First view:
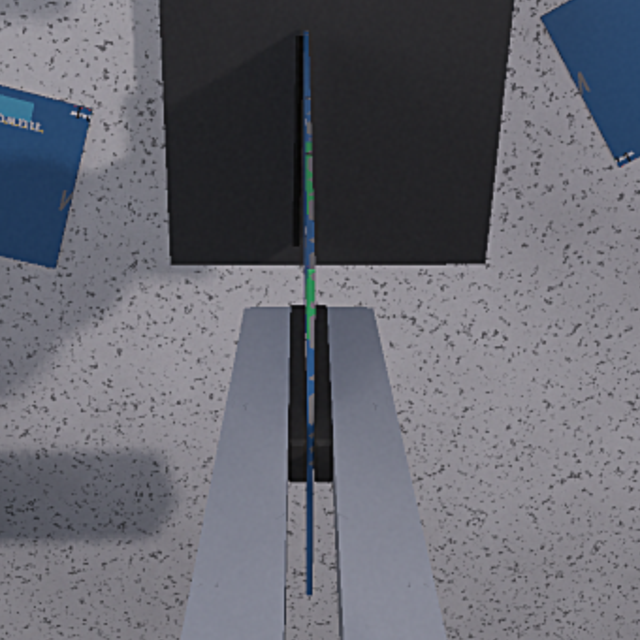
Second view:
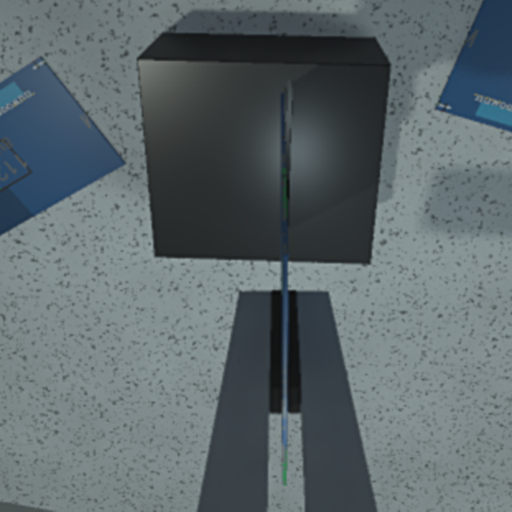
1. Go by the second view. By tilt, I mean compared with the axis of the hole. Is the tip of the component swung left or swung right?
It's swung left.

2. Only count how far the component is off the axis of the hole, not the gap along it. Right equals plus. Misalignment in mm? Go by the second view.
-1.8 mm

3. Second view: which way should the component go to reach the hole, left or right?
right

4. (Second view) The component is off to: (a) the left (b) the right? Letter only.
a

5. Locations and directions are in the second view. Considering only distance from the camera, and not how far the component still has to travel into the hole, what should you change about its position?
Move it closer to the camera

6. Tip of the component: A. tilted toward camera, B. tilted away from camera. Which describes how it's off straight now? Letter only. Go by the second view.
B
